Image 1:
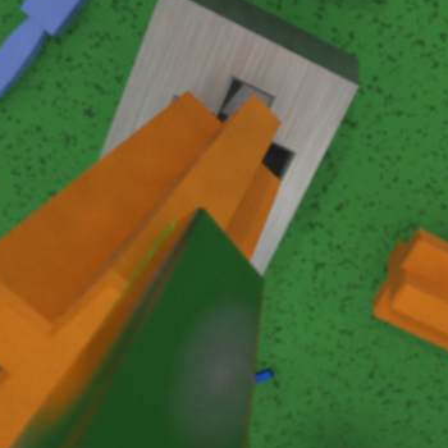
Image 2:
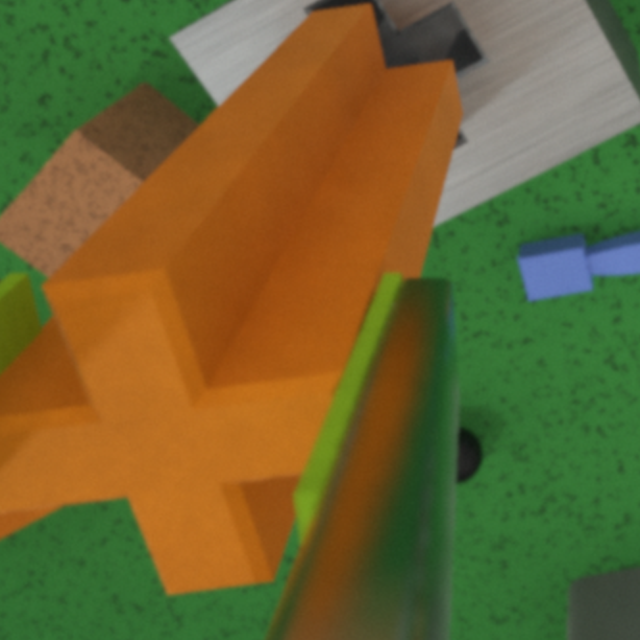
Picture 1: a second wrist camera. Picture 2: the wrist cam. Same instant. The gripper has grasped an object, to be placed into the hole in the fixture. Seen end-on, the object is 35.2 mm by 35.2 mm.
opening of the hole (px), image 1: (226, 144)
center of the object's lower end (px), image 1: (224, 148)
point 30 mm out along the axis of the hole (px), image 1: (203, 178)
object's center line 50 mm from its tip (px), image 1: (169, 223)
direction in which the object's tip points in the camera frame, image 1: [0.03, -0.39, 0.92]
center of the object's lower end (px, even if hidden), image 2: (365, 97)
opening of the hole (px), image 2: (387, 77)
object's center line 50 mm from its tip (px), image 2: (298, 214)
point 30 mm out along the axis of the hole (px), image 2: (353, 130)
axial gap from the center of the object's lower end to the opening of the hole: 10.6 mm
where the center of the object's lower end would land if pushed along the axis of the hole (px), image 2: (376, 80)
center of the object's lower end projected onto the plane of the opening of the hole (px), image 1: (231, 137)
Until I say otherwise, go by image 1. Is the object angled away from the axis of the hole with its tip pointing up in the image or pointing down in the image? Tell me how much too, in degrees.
up, 1°
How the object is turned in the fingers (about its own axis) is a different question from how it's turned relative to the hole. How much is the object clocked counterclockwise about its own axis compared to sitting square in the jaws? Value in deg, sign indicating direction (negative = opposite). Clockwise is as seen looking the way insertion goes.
8
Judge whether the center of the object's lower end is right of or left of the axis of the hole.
right
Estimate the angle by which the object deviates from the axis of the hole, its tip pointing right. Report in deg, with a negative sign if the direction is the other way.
2
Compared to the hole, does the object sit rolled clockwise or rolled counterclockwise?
clockwise
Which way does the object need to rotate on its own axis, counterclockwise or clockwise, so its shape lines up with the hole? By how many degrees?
counterclockwise, 21°
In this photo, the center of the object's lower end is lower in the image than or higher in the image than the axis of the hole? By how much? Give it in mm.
higher, 1.9 mm
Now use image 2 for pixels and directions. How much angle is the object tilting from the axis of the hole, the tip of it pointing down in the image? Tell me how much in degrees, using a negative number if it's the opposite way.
0
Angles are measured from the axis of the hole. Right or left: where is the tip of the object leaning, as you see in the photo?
left
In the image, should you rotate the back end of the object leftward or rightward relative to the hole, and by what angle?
Leftward, 2°
